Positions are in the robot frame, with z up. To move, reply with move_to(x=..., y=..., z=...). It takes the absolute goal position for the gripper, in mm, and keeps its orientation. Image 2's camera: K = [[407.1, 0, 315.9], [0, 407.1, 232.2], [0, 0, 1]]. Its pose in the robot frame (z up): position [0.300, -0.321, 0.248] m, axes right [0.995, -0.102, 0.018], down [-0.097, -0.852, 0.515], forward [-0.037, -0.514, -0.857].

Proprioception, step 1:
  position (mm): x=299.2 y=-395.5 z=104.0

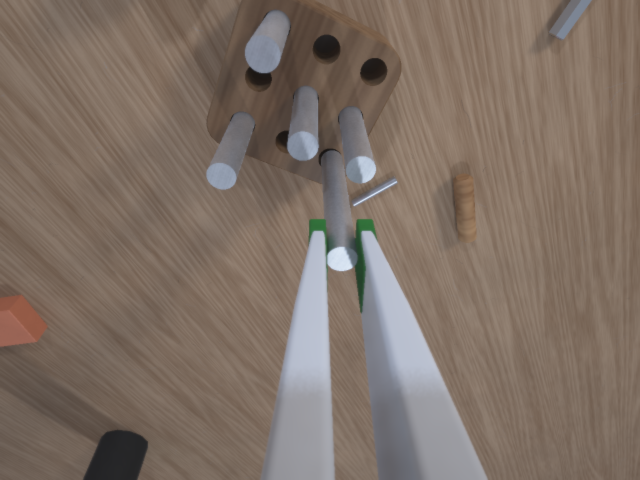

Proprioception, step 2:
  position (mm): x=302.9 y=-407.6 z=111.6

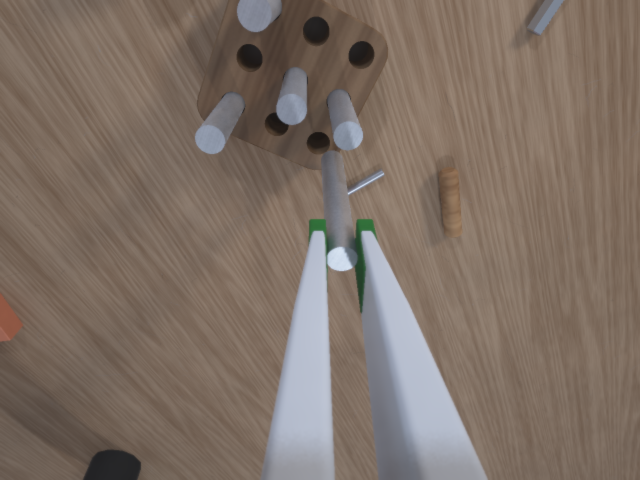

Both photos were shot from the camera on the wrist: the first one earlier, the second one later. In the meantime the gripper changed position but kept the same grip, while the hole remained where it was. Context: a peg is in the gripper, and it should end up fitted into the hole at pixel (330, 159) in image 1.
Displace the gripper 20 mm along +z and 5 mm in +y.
move_to(x=302.9, y=-402.6, z=131.6)
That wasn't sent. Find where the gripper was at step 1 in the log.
x=299.2 y=-395.5 z=104.0
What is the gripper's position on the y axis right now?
-407.6
